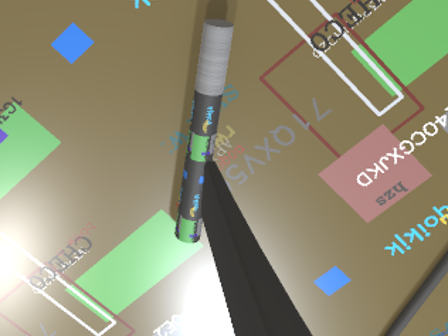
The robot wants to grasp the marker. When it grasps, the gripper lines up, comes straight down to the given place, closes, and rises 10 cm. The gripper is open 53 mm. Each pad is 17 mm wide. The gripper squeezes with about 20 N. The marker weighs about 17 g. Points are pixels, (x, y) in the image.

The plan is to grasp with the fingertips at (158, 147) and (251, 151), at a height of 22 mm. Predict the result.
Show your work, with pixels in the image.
Way in: clear.
Between the pads: nothing. They close 6 mm short of it.
Answer: The fingers miss it, and close on air.
